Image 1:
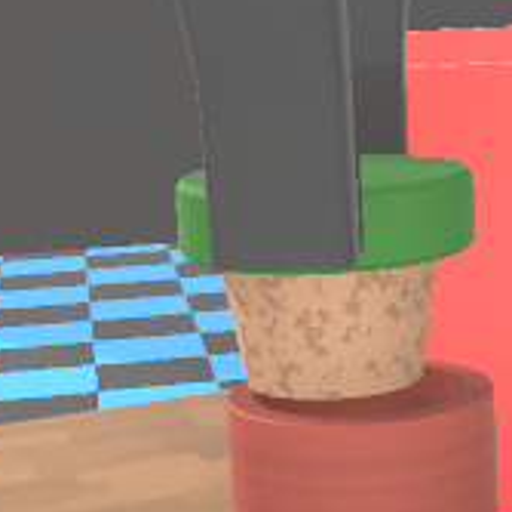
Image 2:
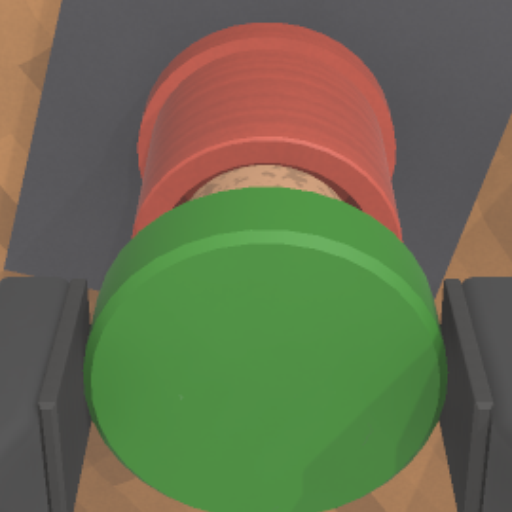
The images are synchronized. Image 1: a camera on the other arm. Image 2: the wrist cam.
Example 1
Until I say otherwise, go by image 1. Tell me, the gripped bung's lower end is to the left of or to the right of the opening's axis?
left
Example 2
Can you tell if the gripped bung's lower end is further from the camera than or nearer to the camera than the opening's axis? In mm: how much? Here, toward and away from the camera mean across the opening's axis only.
0 mm
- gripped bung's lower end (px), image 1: (335, 376)
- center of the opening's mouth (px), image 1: (360, 388)
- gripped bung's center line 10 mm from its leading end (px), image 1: (331, 304)
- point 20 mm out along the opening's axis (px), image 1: (353, 243)
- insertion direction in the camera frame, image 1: [0.04, 0.99, 0.16]
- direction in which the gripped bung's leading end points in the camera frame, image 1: [0.04, 0.99, 0.16]
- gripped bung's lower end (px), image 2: (265, 244)
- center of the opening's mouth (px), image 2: (266, 258)
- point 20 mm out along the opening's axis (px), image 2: (267, 355)
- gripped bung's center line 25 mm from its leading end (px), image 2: (265, 370)
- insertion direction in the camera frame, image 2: [0.00, -0.41, 0.91]
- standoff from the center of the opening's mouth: 2 mm
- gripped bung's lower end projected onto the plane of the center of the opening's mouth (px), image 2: (265, 236)
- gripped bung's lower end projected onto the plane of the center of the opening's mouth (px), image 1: (335, 389)
